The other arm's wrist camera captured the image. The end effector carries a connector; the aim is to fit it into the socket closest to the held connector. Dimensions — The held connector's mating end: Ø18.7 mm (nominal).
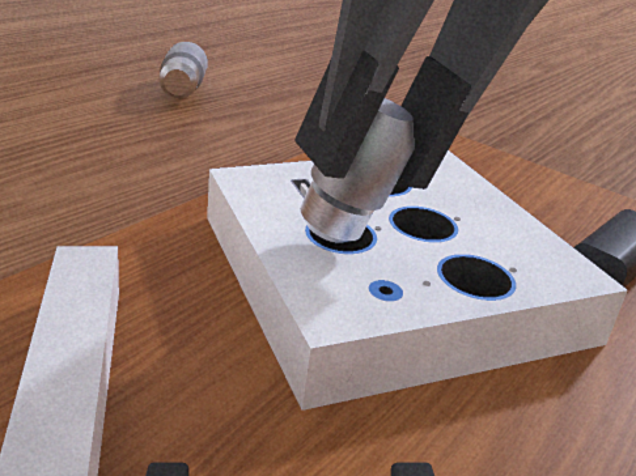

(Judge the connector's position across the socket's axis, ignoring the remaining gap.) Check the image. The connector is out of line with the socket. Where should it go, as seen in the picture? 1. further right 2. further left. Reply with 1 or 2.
1
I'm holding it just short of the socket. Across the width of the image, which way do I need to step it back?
To the right.
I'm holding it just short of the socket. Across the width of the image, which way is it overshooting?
To the left.
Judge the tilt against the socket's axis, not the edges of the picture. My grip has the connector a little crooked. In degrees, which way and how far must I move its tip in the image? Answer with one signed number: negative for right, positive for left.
-17°
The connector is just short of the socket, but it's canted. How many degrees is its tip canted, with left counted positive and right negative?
+17°
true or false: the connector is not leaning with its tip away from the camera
true
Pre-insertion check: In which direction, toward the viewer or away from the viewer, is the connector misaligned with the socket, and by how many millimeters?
Toward the viewer, 8.2 mm
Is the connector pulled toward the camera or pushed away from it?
pulled
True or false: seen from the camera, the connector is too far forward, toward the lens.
True
